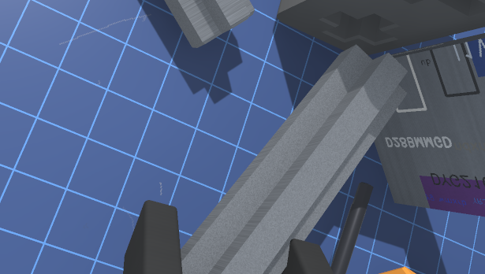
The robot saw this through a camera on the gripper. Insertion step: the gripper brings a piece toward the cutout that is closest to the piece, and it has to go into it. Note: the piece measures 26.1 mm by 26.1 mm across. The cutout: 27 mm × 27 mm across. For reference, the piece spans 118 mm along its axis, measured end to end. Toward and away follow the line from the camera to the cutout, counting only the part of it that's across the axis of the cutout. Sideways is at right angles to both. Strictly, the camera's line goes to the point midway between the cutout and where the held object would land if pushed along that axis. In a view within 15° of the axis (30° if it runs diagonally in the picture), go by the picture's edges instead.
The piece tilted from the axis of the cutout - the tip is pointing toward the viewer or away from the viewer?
away

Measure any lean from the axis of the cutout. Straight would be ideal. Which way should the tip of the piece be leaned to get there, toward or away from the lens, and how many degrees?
Toward the lens, 20°

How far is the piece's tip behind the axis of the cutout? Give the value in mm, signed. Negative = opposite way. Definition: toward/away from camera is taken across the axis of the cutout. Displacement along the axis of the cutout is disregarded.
0

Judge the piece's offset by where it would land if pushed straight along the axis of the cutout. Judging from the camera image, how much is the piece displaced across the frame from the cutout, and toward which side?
9 mm toward the right

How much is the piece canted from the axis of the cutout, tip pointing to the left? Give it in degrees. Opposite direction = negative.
-19

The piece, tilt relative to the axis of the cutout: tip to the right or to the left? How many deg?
right, 19 deg

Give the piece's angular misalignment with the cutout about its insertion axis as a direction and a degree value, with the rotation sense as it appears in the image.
anticlockwise 9 deg

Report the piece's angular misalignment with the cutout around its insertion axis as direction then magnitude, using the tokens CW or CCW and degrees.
CCW 9

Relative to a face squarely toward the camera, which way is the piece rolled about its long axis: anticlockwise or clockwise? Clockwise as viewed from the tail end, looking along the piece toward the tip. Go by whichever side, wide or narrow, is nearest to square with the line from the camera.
clockwise
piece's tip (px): (374, 70)
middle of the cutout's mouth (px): (358, 29)
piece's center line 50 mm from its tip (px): (302, 165)
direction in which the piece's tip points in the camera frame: [0.66, -0.67, 0.34]
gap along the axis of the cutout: 16 mm
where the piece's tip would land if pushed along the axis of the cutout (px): (382, 31)
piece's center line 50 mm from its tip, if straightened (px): (348, 199)
